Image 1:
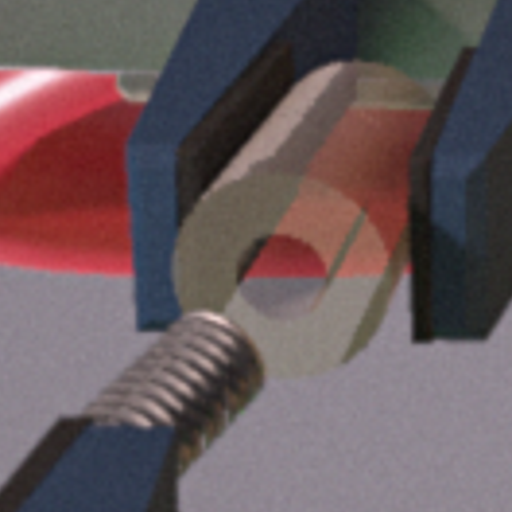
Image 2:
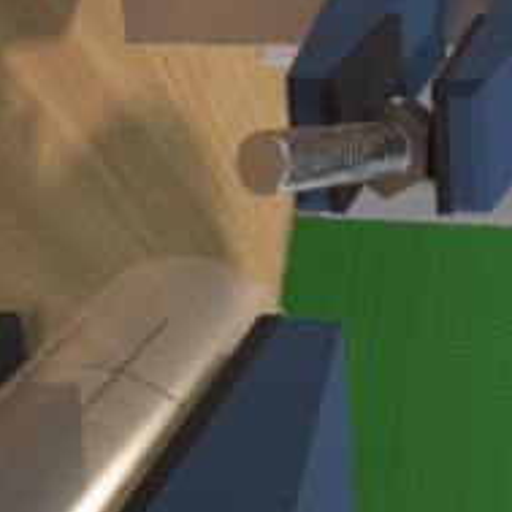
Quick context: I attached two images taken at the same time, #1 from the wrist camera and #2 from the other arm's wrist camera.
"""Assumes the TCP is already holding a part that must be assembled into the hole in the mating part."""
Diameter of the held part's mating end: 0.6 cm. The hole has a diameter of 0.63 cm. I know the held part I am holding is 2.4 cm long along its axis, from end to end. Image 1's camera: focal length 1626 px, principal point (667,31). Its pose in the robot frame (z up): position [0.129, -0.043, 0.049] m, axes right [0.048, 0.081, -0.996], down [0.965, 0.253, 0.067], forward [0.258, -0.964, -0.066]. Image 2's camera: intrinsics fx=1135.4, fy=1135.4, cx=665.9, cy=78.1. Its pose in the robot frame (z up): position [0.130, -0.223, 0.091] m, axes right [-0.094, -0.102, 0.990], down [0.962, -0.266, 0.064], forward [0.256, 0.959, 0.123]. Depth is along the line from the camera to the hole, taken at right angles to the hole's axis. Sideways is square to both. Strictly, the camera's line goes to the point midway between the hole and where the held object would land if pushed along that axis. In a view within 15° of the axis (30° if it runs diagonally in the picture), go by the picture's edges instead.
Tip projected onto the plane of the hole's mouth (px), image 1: (320,198)

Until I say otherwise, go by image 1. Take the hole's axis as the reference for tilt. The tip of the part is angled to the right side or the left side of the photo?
It is angled to the right side.

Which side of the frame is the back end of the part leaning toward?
Left
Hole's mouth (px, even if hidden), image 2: (193,353)
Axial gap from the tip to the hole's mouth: 23.4 mm
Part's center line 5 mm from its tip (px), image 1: (162,413)

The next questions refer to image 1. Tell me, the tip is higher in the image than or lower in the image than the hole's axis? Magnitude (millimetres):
Higher, 5.7 mm

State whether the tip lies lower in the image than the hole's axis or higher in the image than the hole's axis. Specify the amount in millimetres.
Higher, 5.7 mm
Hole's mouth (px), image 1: (281,277)
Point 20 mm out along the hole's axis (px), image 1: (194,420)
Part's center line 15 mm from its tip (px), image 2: (362,152)
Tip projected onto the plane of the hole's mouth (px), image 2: (144,277)
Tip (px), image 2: (260,163)
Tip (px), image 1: (221,354)
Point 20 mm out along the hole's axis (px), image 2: (284,240)

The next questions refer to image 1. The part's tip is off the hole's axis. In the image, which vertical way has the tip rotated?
Up

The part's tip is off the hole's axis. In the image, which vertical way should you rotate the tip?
Down
